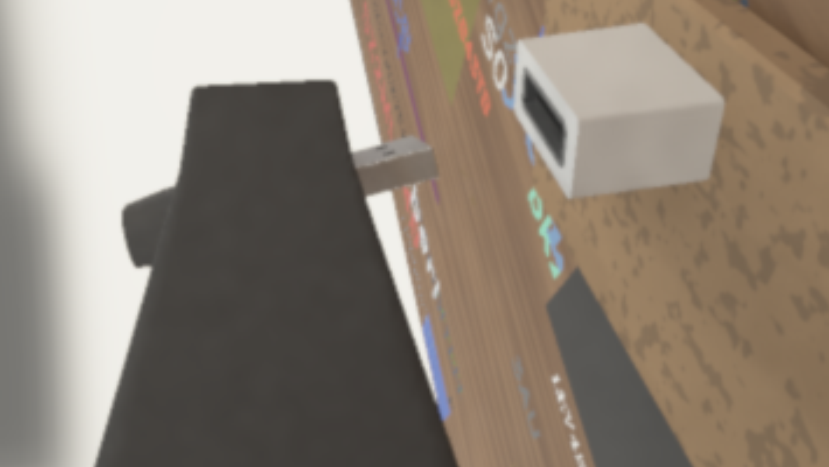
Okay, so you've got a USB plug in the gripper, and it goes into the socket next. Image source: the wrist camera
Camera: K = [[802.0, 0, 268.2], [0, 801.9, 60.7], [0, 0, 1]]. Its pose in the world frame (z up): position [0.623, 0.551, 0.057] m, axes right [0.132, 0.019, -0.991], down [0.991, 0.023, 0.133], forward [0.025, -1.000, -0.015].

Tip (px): (426, 155)
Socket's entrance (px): (542, 115)
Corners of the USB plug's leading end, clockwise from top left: (413, 134), (433, 146), (441, 177), (420, 162)
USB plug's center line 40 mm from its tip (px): (160, 227)
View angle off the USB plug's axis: 79°
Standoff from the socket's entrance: 11.5 mm
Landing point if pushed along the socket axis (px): (504, 144)
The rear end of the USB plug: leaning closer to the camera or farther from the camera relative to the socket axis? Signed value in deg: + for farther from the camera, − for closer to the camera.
-1
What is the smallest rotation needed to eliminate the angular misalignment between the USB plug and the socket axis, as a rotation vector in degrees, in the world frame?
[2, -7, 0]
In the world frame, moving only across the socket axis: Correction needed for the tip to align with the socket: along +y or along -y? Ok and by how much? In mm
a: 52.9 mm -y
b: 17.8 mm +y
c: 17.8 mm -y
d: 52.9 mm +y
b
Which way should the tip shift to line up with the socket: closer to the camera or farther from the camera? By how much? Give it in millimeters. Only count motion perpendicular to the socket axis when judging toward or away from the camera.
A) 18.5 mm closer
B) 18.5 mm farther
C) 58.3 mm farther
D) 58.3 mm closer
A
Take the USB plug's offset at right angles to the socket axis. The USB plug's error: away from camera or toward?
Away from the camera.
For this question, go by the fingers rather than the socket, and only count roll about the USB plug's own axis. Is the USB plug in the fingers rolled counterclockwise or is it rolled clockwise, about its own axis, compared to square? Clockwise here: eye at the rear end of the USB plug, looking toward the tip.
Counterclockwise
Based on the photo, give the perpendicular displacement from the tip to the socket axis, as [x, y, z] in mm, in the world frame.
[-6.0, 17.8, 0.0]
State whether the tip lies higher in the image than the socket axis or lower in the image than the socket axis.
Lower
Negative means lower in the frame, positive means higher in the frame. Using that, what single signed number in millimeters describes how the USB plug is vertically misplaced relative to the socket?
-3.2 mm
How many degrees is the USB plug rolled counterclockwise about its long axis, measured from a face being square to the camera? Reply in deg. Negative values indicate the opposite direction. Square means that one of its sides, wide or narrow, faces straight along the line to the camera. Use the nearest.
-13
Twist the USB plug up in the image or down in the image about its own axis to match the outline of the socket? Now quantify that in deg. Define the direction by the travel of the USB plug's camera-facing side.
Down, 27°
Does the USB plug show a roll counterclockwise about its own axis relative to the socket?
Yes
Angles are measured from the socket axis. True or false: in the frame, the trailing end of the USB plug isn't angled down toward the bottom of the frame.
False
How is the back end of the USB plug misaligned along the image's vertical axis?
Tilted down
